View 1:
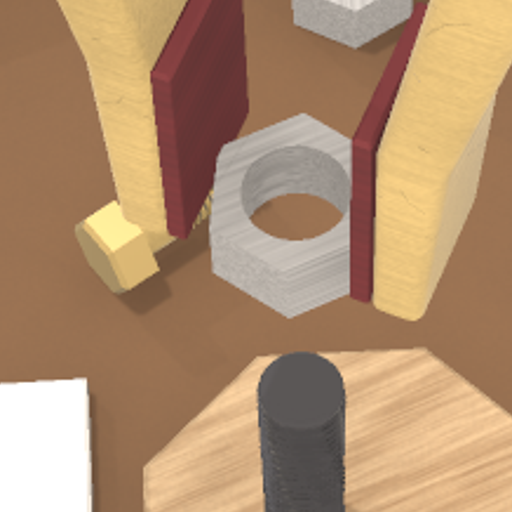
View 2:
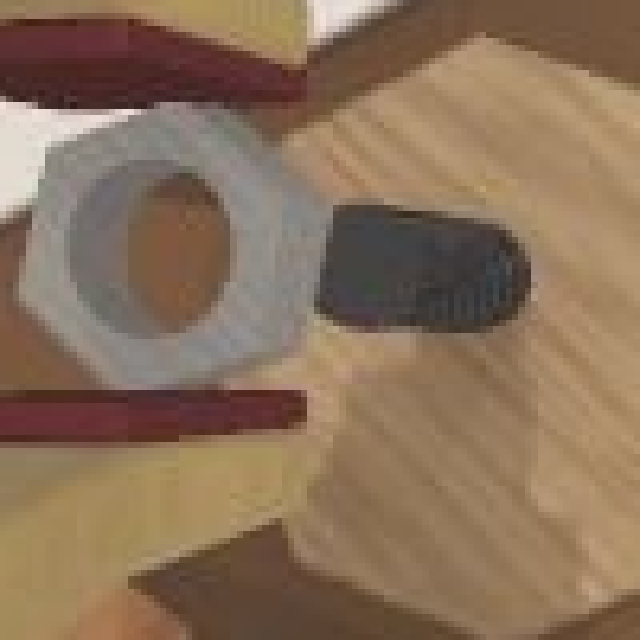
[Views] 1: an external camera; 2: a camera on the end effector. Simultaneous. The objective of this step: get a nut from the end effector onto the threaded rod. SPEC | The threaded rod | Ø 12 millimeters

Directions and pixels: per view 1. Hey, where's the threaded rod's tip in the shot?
(301, 388)
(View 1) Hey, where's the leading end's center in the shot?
(297, 239)
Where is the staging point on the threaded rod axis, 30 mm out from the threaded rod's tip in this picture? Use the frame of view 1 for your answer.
(297, 271)
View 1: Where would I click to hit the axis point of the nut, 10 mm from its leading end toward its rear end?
(295, 193)
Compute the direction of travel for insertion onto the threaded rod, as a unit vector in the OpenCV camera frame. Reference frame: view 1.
[0.02, 0.41, 0.91]
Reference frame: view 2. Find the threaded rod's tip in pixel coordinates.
(358, 265)
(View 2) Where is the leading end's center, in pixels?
(202, 253)
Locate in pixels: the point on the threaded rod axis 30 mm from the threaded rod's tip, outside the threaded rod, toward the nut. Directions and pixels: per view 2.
(238, 255)
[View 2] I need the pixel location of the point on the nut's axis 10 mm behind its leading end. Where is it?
(150, 248)
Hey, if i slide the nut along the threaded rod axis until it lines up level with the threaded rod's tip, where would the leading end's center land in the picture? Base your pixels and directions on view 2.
(358, 266)
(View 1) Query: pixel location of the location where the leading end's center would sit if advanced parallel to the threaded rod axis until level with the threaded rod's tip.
(301, 388)
